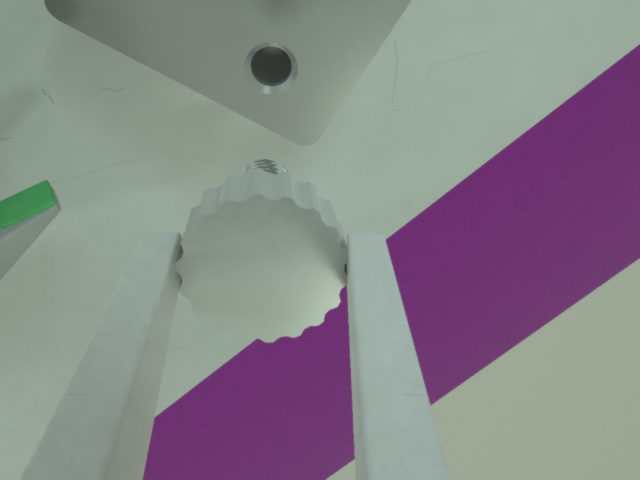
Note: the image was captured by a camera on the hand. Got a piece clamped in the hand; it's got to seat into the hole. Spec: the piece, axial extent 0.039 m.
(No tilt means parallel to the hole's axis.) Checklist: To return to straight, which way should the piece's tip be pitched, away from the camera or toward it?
The tip should be pitched 9° toward the camera.

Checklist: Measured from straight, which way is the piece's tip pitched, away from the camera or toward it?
The tip is pitched 9° away from the camera.

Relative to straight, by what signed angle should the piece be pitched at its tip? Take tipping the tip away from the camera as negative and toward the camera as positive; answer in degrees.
+9°

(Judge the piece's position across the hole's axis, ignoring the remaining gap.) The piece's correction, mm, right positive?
-0.7 mm
